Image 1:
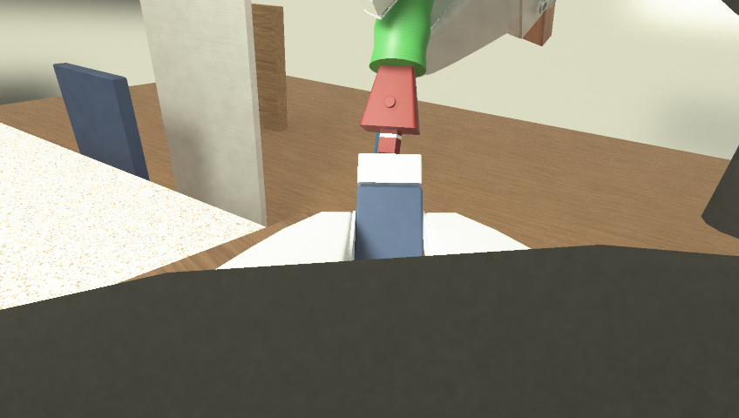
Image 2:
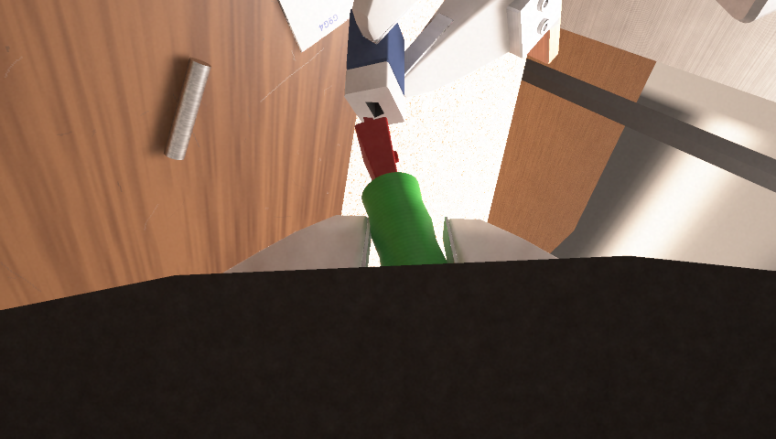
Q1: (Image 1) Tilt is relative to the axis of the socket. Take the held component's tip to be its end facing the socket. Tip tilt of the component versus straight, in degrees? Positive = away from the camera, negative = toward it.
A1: +18°

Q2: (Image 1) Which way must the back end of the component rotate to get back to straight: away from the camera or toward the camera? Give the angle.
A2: Away from the camera, 18°

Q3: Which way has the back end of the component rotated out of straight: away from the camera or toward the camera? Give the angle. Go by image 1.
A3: Toward the camera, 18°

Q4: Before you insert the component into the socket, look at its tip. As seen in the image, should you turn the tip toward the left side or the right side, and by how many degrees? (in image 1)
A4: The right side, 6 degrees

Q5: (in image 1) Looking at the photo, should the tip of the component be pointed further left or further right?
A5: It should be pointed further right.

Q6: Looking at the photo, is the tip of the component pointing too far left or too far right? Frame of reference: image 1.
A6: It's pointing too far left.

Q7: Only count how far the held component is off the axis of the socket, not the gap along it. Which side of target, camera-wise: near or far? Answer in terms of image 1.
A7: Far.

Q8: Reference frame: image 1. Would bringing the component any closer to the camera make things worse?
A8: No

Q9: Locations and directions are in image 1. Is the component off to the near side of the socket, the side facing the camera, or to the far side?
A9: far
